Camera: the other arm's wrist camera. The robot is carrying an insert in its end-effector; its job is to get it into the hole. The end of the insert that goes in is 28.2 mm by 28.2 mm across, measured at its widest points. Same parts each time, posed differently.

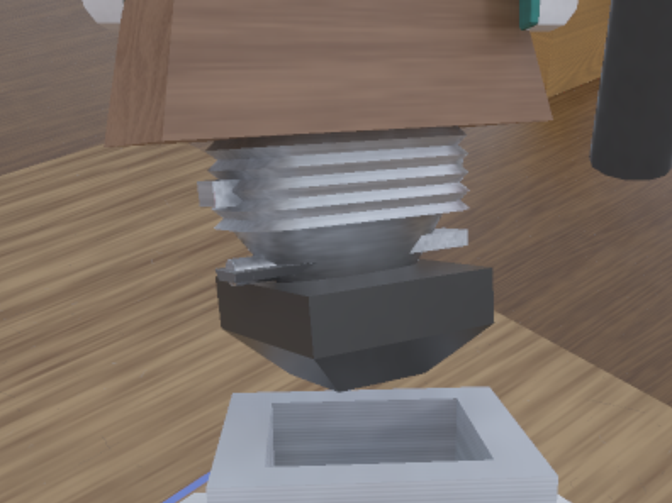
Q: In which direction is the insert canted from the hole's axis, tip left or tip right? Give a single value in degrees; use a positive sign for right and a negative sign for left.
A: 3.4
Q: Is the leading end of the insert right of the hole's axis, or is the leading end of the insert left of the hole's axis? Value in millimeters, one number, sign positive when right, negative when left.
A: -2.2
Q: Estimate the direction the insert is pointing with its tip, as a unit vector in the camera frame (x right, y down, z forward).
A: [0.06, 0.96, 0.29]
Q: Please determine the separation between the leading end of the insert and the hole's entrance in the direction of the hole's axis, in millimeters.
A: 8.5 mm

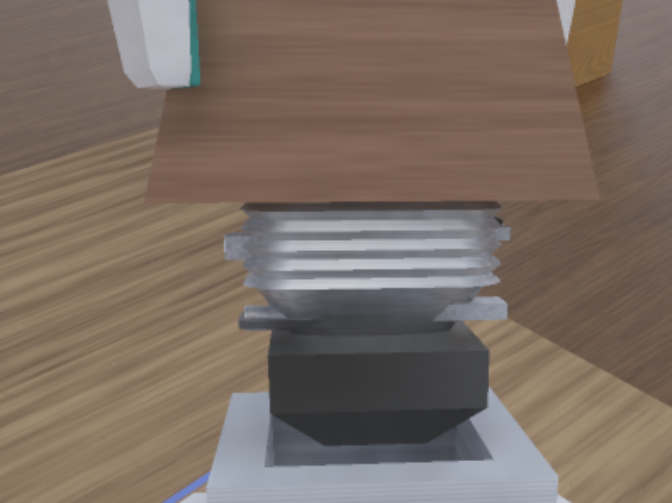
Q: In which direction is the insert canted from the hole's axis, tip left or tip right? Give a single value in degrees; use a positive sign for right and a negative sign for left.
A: 0.0
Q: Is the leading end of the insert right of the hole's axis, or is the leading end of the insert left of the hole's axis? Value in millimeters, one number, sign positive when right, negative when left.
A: 0.0
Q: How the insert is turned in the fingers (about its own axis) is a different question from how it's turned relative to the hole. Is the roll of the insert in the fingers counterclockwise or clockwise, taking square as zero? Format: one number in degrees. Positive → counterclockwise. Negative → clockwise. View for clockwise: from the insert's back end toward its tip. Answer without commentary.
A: -28.3
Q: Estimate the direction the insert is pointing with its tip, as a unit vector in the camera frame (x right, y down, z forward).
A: [0.00, 0.96, 0.29]
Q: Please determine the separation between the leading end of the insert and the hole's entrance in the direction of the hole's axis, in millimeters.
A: 0.2 mm

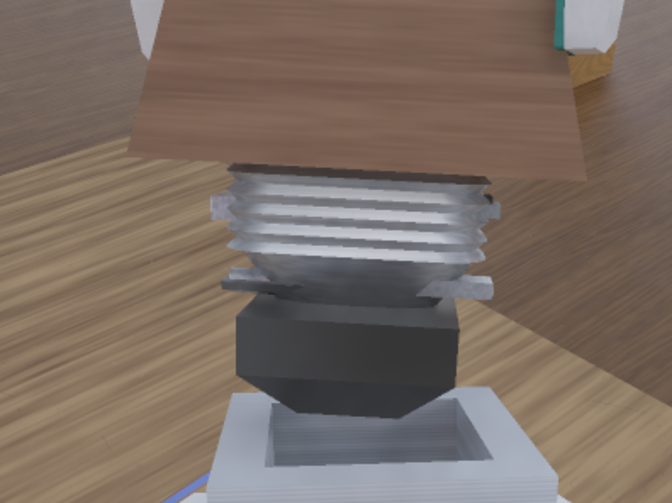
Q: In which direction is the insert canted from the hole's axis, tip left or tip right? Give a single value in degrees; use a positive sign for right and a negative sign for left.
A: -2.9
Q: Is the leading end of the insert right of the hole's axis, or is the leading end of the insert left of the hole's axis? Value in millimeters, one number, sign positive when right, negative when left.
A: -2.9
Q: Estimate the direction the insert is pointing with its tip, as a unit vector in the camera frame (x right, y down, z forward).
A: [-0.05, 0.95, 0.31]
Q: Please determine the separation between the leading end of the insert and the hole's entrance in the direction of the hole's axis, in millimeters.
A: 4.3 mm

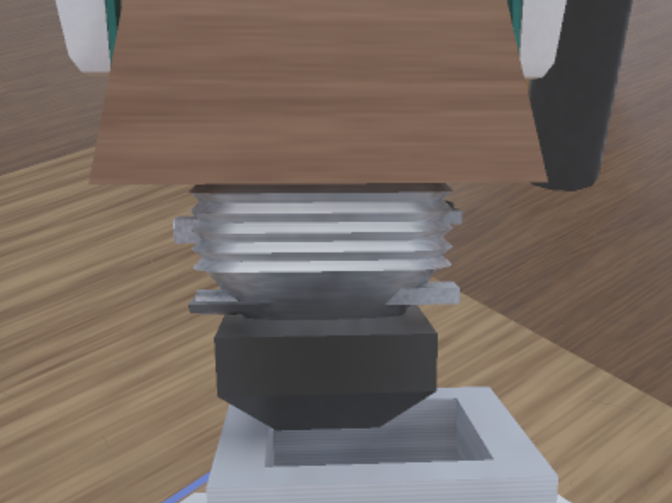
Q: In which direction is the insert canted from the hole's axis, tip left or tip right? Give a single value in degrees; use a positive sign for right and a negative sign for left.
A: 0.0
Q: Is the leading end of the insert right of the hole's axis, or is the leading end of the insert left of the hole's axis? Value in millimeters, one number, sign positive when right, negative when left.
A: -6.6
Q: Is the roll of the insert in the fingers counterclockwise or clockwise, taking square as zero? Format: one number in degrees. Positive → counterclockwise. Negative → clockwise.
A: -4.9
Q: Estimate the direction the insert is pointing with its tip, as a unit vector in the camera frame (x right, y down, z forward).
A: [0.00, 0.96, 0.29]
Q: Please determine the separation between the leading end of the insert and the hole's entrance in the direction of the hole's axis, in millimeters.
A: 2.3 mm

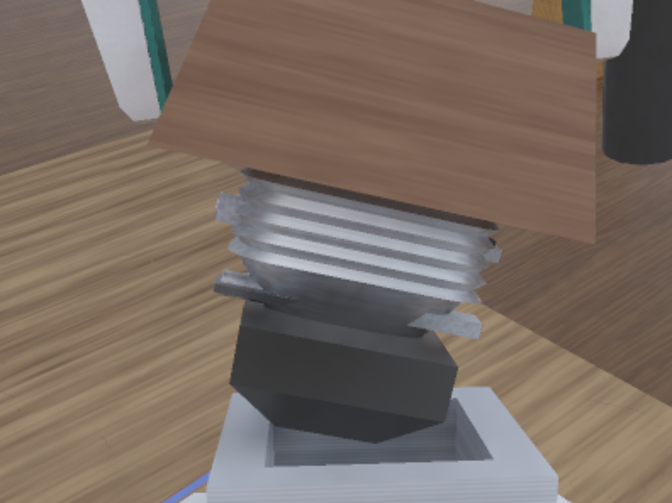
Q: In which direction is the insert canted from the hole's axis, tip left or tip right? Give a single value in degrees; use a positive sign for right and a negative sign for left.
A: -12.6
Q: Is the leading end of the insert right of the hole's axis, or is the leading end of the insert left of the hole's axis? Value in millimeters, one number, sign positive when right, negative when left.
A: -7.0
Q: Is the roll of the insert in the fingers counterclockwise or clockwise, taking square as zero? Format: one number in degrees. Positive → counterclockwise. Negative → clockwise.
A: 0.7
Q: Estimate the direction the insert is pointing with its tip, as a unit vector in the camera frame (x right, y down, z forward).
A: [-0.22, 0.93, 0.29]
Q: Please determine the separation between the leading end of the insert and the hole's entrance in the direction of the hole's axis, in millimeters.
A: 1.9 mm

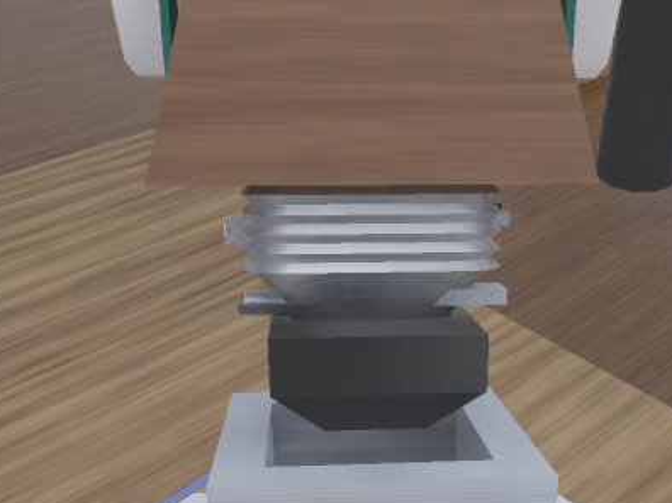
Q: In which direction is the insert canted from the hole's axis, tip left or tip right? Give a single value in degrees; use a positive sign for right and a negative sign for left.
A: 0.0
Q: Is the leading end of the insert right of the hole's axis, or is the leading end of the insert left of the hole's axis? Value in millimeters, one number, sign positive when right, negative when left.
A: 0.0
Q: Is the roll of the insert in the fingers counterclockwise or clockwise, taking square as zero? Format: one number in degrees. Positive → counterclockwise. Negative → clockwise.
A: 0.0
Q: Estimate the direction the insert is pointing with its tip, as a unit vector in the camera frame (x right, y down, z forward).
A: [0.00, 0.96, 0.29]
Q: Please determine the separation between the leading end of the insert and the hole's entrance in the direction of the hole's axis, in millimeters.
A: 2.1 mm

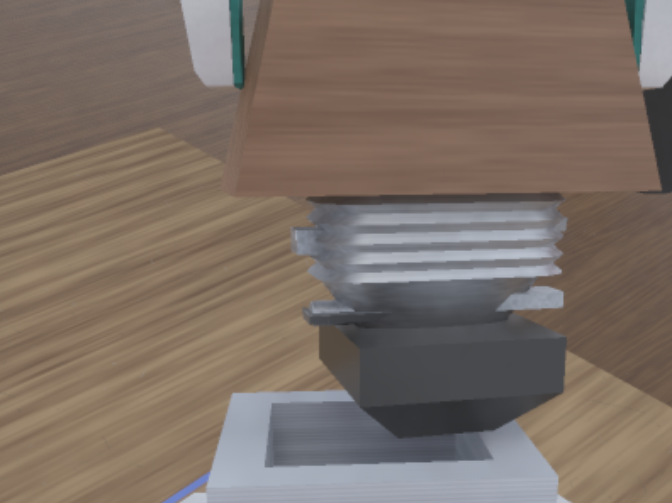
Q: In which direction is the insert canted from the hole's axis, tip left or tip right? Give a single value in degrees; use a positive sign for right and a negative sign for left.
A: 0.0
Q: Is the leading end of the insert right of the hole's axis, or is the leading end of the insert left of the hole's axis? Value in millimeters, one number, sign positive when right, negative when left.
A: 8.8
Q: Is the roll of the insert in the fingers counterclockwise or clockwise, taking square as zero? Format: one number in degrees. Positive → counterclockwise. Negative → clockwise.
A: 9.5
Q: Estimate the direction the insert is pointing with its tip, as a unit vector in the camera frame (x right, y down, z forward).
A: [0.00, 0.96, 0.29]
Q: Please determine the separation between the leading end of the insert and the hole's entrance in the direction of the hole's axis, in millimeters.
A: 1.0 mm

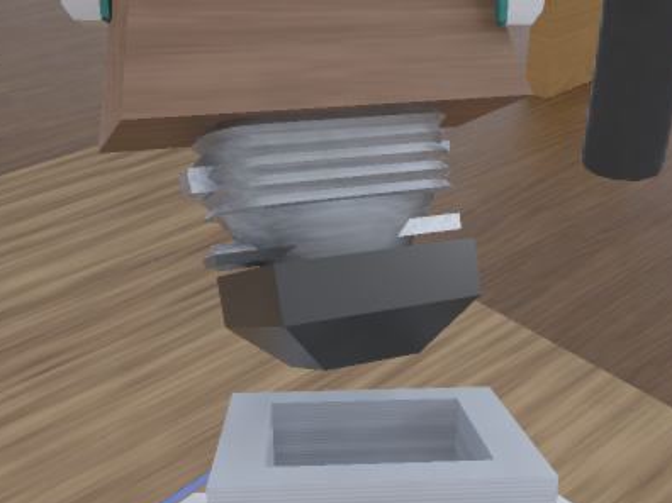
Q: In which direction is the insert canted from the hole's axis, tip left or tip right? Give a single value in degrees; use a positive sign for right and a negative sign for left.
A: 7.9
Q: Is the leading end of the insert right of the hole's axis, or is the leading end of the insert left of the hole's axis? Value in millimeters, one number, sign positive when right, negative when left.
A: -2.6
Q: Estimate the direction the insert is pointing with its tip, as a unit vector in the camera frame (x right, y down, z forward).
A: [0.14, 0.98, 0.15]
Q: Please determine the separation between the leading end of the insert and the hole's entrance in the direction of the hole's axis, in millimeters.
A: 10.3 mm
